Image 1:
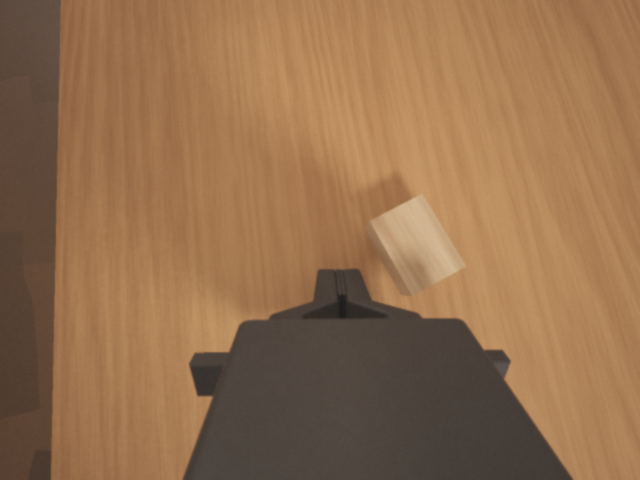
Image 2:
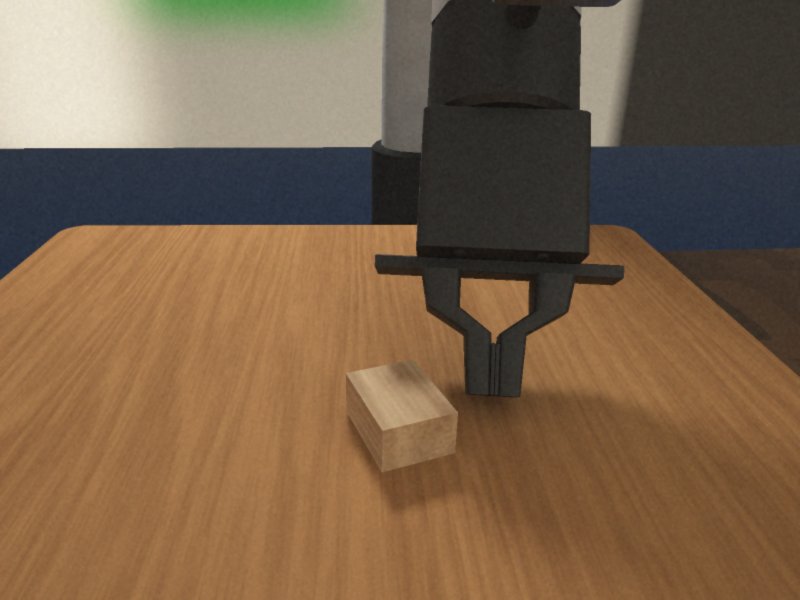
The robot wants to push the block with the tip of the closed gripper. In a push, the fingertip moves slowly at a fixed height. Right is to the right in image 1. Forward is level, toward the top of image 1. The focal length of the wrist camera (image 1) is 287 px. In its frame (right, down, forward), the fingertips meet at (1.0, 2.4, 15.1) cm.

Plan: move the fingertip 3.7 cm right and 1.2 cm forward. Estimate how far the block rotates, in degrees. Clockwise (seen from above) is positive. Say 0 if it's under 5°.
-27

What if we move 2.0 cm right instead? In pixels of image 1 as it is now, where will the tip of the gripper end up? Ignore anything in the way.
(377, 285)

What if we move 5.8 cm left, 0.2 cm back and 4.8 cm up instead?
(185, 287)

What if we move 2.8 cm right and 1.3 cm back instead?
(393, 311)

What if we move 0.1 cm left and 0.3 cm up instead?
(336, 284)

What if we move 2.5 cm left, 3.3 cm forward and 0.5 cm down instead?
(292, 225)
